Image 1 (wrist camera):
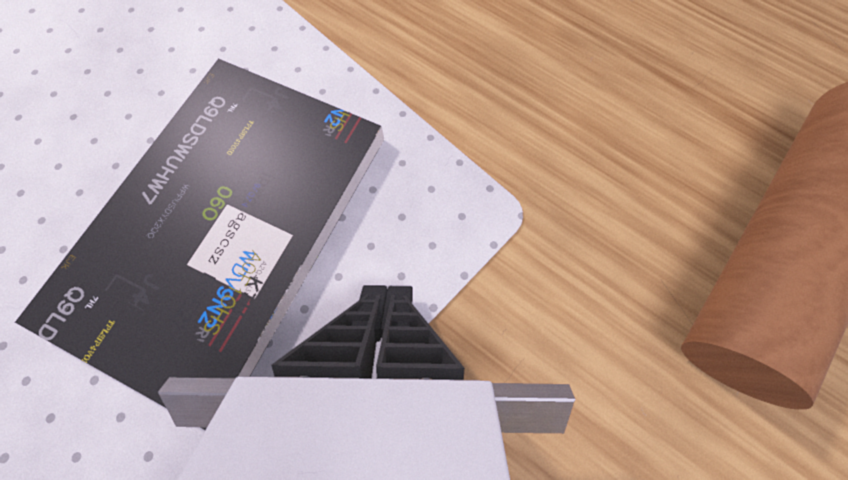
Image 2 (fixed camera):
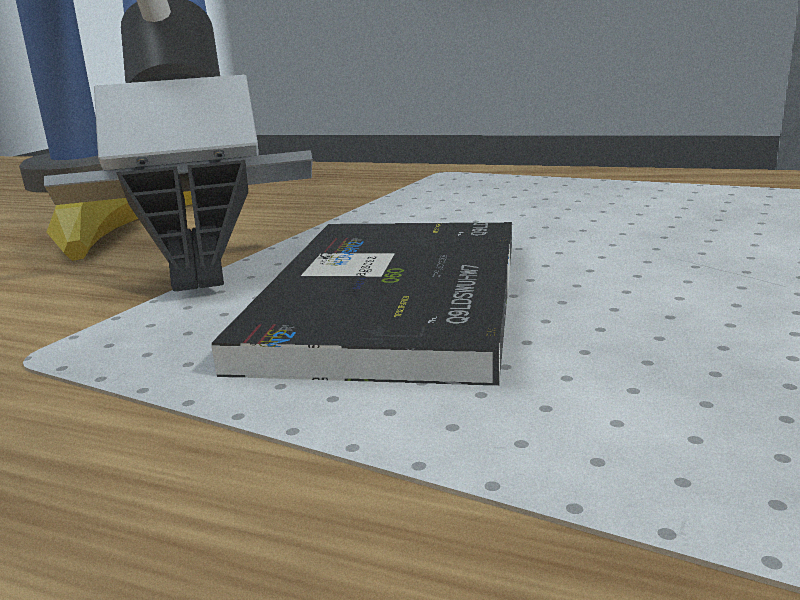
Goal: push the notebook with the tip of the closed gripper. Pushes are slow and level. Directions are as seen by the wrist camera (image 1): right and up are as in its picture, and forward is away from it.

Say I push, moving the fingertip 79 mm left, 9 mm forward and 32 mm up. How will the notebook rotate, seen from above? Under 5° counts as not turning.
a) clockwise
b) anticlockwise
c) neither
c

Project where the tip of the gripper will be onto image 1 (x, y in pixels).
(221, 220)

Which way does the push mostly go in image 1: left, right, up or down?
left

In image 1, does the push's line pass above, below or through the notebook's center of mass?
Through it

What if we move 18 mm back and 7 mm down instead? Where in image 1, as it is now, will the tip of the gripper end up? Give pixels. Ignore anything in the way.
(383, 316)

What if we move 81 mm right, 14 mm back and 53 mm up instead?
(585, 164)
